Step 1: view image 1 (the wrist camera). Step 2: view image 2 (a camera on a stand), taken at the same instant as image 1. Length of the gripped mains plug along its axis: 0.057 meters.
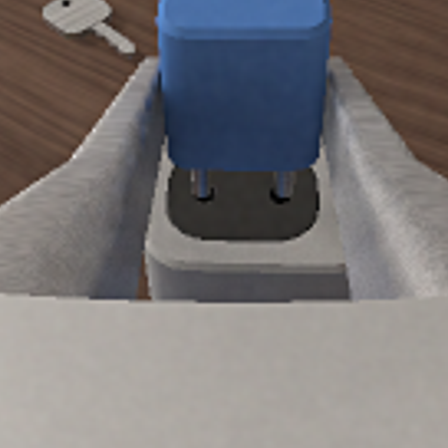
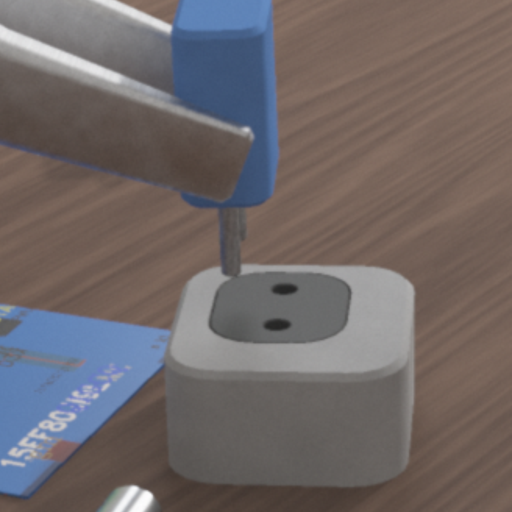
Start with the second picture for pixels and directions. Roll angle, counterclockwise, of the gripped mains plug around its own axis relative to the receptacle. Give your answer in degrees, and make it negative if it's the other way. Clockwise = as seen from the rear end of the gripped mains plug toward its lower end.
1.8
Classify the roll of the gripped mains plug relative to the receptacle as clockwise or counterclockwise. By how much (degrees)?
1.8° counterclockwise
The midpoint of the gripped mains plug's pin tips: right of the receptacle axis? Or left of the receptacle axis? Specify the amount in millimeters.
9.7 mm left
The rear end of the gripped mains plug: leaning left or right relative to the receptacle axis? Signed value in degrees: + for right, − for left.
-1.0
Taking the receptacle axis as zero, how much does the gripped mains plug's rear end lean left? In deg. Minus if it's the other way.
1.0
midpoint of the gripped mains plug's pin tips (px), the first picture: (242, 192)
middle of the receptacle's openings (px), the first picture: (242, 193)
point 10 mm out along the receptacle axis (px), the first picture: (242, 167)
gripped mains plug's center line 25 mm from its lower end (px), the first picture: (243, 117)
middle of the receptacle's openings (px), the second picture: (280, 306)
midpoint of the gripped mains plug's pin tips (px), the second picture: (234, 256)
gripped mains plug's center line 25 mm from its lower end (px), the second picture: (228, 149)
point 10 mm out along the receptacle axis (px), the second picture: (279, 264)
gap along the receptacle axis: 12.1 mm
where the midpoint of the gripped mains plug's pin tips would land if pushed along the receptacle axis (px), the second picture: (236, 306)
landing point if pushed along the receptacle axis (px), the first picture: (243, 224)
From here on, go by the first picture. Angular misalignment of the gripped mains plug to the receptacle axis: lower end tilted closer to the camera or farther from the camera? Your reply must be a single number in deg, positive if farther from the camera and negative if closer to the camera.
1.0
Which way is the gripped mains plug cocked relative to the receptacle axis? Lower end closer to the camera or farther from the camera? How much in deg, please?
1.0° farther
